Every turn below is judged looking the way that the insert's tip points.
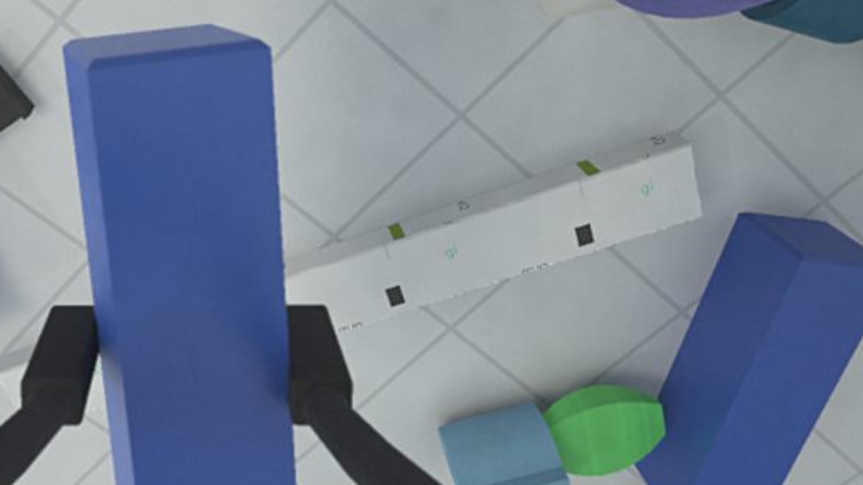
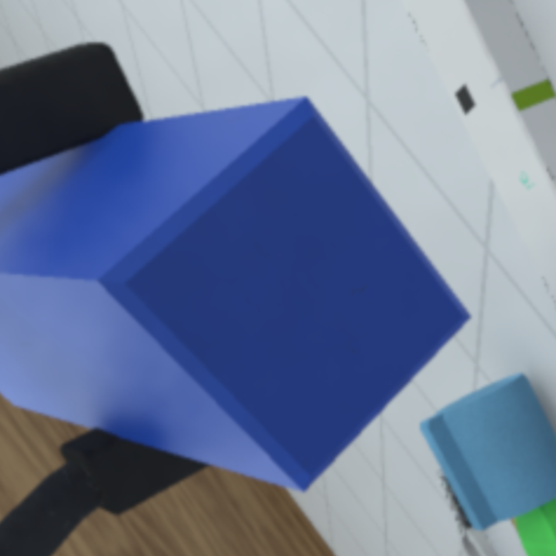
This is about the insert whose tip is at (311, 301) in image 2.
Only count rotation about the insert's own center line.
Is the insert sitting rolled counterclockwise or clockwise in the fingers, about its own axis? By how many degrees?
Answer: 16° clockwise
